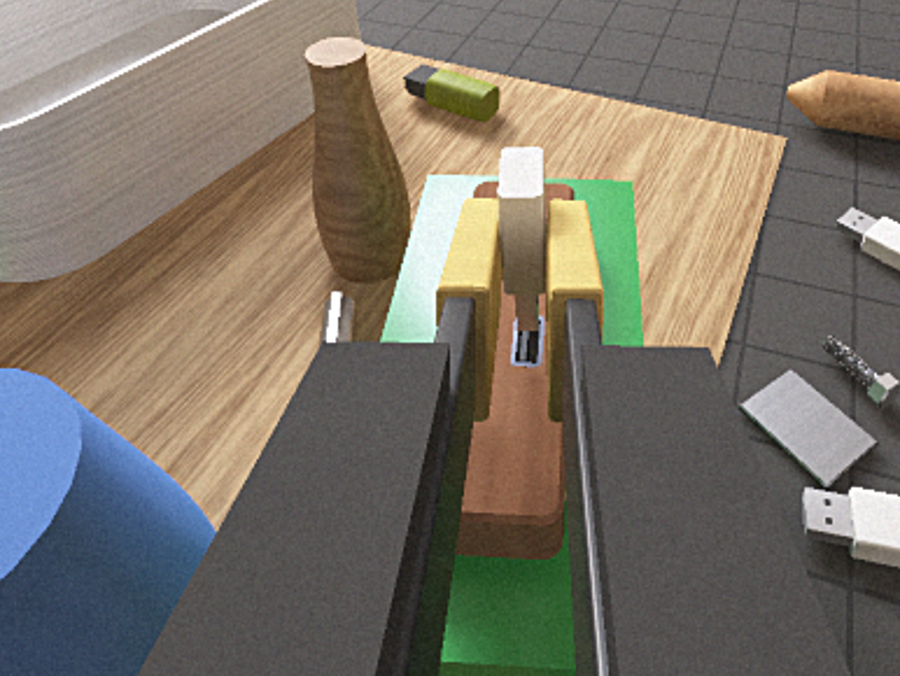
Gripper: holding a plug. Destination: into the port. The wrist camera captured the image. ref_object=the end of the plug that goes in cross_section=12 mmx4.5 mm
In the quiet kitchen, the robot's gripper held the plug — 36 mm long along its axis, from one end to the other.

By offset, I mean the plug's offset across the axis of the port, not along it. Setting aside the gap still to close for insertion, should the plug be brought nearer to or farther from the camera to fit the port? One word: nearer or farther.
farther
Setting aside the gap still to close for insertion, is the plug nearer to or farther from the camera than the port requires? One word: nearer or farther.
nearer
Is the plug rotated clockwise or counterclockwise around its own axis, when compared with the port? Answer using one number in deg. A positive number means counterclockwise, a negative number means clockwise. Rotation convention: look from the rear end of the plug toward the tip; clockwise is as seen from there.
3
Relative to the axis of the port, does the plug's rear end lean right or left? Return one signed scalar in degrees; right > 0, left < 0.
-1
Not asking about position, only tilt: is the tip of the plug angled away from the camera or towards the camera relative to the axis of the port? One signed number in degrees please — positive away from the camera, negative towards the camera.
-1
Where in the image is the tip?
[528, 310]
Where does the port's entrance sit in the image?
[528, 340]
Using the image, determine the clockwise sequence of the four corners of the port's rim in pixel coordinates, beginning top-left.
[519, 318], [540, 319], [537, 363], [514, 362]
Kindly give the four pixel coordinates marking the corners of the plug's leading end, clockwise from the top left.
[518, 289], [539, 289], [538, 331], [516, 332]
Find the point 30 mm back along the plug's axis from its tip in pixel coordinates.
[522, 197]
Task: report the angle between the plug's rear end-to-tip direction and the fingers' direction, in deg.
70°
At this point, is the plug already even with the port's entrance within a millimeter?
No
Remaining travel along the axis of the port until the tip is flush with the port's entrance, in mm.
11.4 mm
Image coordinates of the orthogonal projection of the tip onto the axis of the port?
[527, 304]
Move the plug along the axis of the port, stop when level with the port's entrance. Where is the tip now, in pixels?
[528, 346]
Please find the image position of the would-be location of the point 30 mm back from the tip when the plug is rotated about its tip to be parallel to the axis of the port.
[526, 199]
